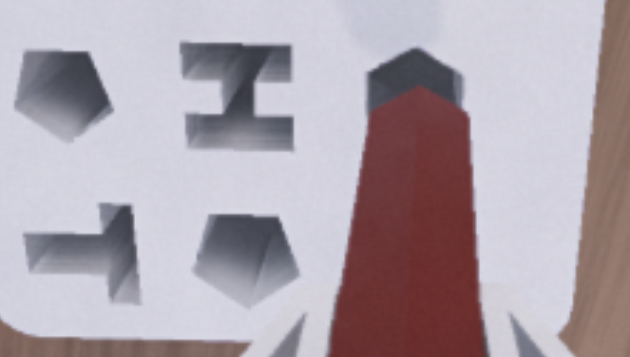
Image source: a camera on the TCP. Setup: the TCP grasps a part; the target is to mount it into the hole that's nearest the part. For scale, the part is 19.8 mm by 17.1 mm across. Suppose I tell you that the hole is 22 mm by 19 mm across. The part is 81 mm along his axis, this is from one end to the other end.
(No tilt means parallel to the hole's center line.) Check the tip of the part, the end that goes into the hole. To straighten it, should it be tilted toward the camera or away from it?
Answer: Away from it
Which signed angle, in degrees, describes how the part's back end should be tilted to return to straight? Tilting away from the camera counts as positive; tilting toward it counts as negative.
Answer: -5°
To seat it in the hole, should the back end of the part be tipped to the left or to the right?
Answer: right
